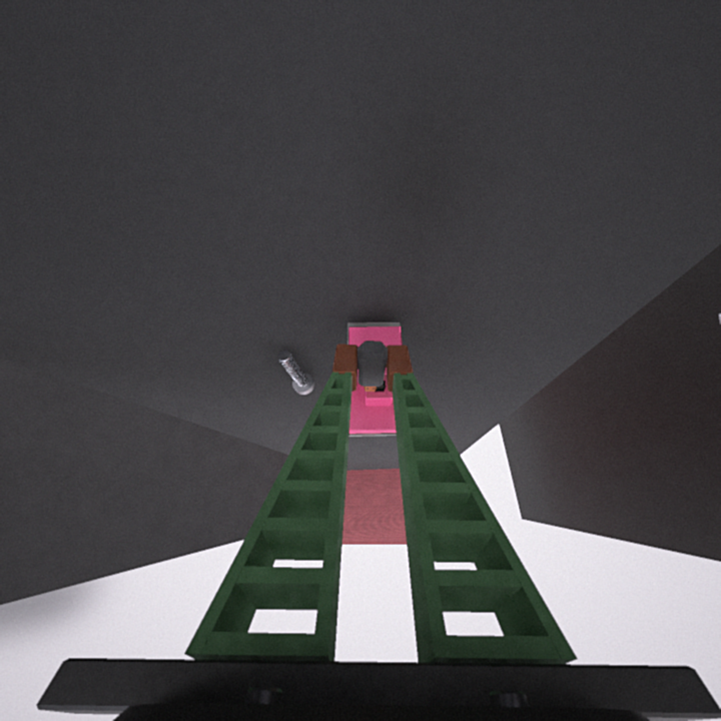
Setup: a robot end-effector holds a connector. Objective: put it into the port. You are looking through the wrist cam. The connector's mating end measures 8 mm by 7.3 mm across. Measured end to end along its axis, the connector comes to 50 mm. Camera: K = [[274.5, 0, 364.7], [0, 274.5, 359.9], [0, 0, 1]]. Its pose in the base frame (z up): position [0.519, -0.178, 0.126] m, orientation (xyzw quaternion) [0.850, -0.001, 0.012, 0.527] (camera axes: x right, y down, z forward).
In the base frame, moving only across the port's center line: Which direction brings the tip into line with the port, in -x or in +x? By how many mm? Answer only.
5.7 mm +x
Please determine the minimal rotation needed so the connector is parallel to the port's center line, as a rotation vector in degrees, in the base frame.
[0, 0, 0]
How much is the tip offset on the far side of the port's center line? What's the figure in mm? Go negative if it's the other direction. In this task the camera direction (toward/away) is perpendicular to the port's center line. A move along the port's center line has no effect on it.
-1.6
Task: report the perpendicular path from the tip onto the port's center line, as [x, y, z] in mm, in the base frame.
[5.7, 0.0, -0.8]
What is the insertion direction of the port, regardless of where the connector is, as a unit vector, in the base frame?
[0.00, -1.00, 0.00]
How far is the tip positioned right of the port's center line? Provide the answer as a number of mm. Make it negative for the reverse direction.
-5.5
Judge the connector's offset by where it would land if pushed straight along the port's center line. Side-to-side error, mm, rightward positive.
-5.5 mm
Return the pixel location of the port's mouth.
(379, 386)
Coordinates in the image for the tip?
(370, 386)
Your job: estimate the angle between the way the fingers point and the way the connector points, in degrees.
62
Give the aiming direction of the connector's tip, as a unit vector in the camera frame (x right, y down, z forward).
[-0.01, 0.45, 0.90]
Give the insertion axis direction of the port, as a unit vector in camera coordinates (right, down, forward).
[-0.01, 0.45, 0.90]
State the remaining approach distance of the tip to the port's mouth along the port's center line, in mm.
2.0 mm
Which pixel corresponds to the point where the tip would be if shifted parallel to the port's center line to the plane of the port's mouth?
(370, 387)
